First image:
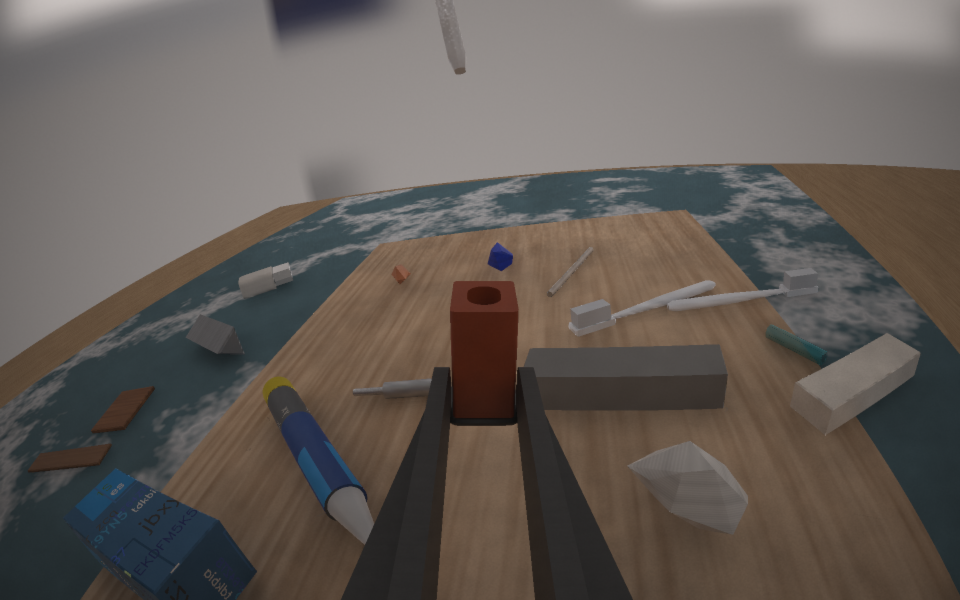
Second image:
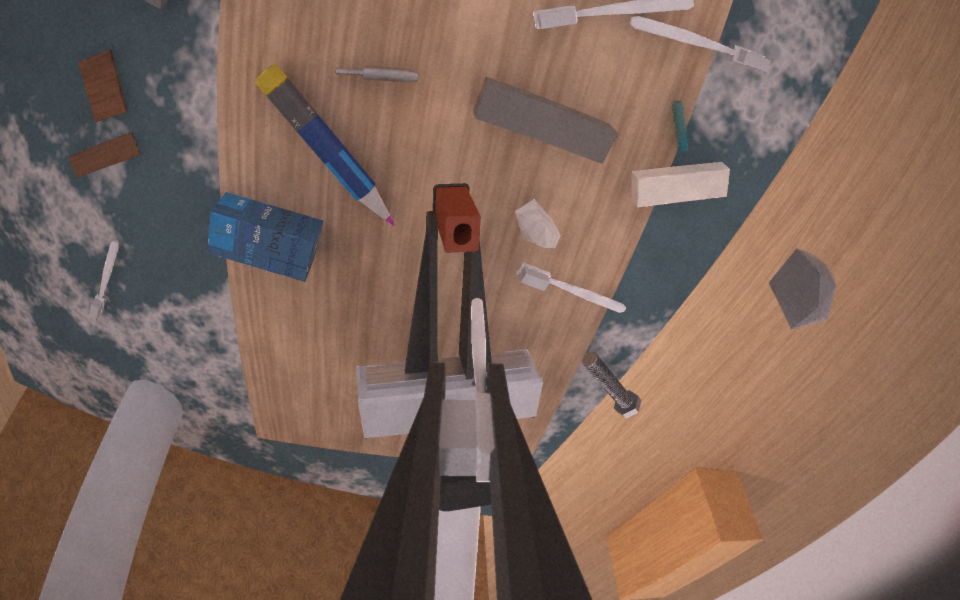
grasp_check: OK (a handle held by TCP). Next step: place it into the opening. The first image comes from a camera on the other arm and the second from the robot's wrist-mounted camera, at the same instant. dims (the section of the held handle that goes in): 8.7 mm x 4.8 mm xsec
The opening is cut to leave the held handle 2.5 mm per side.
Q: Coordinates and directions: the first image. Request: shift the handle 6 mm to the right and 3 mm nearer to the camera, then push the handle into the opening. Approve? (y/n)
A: No. Swing the handle's rear end 12° to the right and 17° nearer to the camera, pivoting on its leading end. Then make that move, and guide it straight in.

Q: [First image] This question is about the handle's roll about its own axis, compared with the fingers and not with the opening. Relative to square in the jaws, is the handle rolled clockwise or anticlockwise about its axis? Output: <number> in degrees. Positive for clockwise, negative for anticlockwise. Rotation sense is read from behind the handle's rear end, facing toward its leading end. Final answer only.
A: 0

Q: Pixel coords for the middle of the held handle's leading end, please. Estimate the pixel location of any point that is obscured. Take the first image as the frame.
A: (460, 71)

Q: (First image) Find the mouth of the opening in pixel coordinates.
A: (484, 295)

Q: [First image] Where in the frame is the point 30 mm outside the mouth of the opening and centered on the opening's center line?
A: (484, 193)

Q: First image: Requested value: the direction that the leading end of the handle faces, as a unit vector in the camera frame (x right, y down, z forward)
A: [0.21, 0.97, 0.11]

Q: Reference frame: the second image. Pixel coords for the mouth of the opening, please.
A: (462, 234)

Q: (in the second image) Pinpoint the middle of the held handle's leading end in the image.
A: (476, 304)

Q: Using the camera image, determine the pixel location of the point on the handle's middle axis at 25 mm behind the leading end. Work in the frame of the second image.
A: (478, 328)

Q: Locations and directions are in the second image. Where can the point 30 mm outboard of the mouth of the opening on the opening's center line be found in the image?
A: (474, 265)

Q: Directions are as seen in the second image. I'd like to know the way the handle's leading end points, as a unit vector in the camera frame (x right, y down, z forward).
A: [-0.02, -0.36, 0.93]

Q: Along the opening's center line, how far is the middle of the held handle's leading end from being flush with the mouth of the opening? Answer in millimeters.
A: 63 mm

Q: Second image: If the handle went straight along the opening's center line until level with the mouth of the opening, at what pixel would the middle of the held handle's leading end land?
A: (451, 230)

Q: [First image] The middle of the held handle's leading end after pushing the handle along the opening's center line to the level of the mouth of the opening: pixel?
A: (462, 291)

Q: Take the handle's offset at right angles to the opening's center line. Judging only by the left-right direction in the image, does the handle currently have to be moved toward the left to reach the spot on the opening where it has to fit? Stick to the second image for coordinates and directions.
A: No

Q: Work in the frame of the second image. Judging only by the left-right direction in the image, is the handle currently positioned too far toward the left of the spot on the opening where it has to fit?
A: Yes
